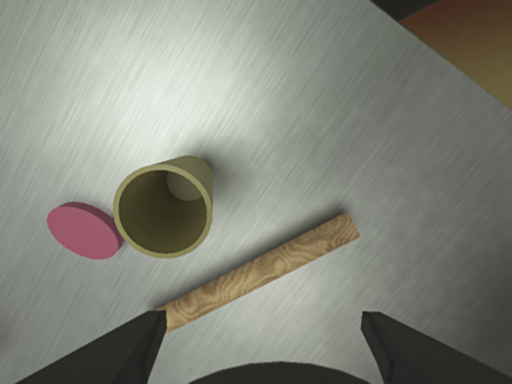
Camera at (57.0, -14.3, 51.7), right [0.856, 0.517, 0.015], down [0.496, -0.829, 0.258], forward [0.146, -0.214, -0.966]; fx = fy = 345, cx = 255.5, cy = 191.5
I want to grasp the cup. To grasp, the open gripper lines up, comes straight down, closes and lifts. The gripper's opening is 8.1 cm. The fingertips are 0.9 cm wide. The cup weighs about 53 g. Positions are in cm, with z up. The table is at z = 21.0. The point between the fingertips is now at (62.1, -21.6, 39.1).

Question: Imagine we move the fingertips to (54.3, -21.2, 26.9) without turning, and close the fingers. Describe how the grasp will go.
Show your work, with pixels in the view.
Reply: Open fingertips: (112, 163) and (225, 164)
Their height above the table: 5.9 cm
Way in: clear.
The fingers overlap it by 3.6 cm from their tips.
Width at the pads: 5.3 cm
Once gripped, the pads press on it about 20° from head-on.
Weight: about 53 g
Center of mass: (178, 193), 2.5 cm horizontally from the middle of where it's gripped
The pads can hold that.
Answer: It's held firmly, and lifts cleanly.

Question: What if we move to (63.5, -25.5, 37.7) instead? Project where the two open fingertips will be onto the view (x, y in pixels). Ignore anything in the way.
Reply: (162, 373) and (328, 374)

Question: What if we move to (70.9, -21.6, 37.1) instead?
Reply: (331, 371) and (488, 371)
